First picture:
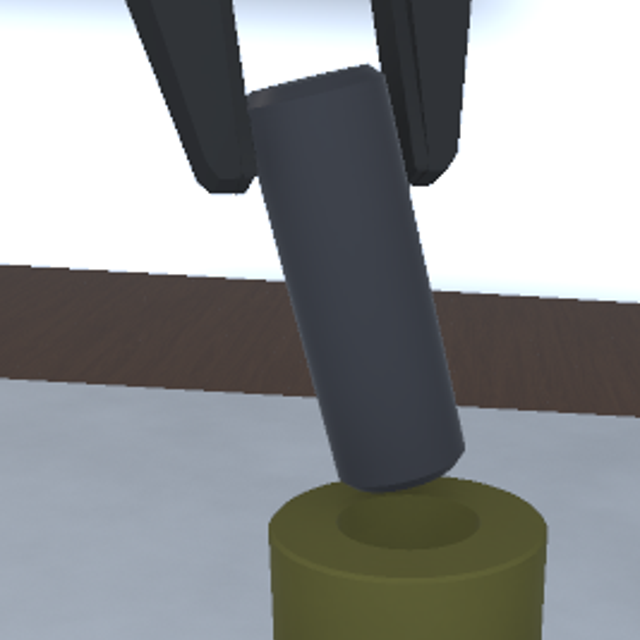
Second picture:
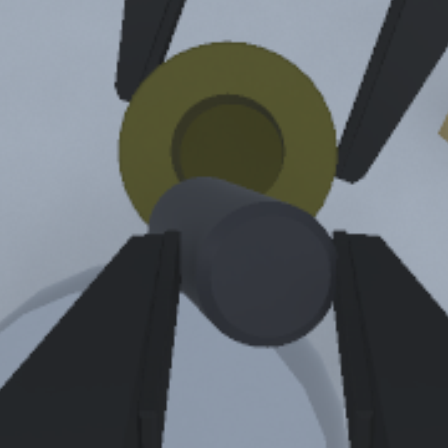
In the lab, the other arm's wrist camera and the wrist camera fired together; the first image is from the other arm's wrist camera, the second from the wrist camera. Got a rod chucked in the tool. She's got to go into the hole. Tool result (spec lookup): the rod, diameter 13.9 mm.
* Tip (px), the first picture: (403, 470)
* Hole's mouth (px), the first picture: (408, 520)
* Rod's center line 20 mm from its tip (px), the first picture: (359, 286)
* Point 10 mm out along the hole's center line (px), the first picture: (408, 424)
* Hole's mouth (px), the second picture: (227, 150)
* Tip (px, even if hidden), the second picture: (201, 231)
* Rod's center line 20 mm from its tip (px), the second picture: (232, 251)
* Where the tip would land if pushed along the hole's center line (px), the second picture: (202, 231)
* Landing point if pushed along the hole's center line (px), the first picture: (403, 483)
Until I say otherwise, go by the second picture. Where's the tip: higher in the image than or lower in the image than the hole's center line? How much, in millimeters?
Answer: 10.1 mm lower
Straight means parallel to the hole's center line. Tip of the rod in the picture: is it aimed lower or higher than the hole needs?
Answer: higher
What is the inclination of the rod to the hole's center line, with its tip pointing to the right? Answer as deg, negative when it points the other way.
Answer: -12.3
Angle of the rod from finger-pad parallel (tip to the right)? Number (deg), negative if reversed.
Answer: -11.9
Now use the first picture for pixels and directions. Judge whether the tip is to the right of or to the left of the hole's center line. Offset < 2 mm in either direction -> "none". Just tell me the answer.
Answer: none
